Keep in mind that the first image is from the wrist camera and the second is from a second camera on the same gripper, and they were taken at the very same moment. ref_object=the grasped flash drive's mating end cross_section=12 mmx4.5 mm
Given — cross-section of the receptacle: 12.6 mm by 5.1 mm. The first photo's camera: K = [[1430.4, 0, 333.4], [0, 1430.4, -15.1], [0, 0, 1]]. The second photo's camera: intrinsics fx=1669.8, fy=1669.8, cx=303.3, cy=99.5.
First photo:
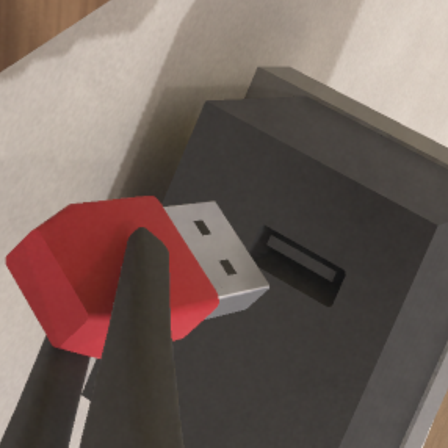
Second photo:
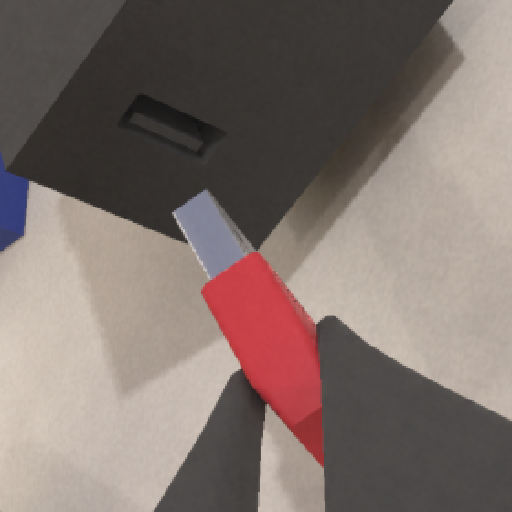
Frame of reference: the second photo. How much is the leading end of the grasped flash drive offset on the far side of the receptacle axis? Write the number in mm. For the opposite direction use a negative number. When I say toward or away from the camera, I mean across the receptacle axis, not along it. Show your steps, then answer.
The second photo: tip at [214, 231], receptacle at [172, 130]
The first photo: tip at [230, 254], receptacle at [295, 265]
Let g be the gap along the axis, d the offset away from the second photo's camera, and s the offset to the right in the second photo
s ≈ 0.0 mm
In the second photo it looks 11.7 mm out along the axis: 0.6 g + 0.8 d = 11.7
In the first photo it looks -3.4 mm across the axis (down is positive): -0.99 d + 0.16 s = -3.4
Solving: g = 14.9 mm, d = 3.4 mm
Final answer: 3.4
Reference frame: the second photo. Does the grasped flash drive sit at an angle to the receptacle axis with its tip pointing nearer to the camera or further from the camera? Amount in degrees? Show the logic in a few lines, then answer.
If it were straight, the grasped flash drive would be seen about 41° from end-on
It's seen about 45° from end-on
Its back end leans 45 - 41 = 4° further from the camera, so its tip points nearer to the camera
Final answer: 4° nearer
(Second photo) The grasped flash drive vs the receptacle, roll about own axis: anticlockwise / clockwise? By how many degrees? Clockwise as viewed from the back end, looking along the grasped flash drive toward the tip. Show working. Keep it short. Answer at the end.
Across its tip, its midline runs from [196, 243] to [231, 219]
Matched to the receptacle, that would run from [202, 247] to [225, 215]
So it's rolled about 25° clockwise
Final answer: 25° clockwise
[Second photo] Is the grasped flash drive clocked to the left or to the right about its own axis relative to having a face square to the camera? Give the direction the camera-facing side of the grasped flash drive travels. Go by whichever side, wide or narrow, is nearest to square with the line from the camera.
Left
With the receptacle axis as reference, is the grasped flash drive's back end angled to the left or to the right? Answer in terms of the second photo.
Right
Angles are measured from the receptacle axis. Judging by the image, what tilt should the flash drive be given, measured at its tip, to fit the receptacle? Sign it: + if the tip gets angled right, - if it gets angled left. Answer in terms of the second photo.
5°
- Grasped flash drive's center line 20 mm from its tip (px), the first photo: [121, 274]
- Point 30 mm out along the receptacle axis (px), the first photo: [178, 302]
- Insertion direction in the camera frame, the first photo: [0.38, 0.05, 0.93]
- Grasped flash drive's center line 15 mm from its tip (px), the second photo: [267, 322]
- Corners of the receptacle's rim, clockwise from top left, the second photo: [139, 92], [229, 133], [204, 166], [114, 126]
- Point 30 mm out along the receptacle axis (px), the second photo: [242, 299]
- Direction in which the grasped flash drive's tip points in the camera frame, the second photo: [-0.39, -0.55, 0.73]
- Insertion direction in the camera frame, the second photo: [-0.29, -0.54, 0.79]
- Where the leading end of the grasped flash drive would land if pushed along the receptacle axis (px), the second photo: [181, 152]
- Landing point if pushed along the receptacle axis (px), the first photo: [284, 240]
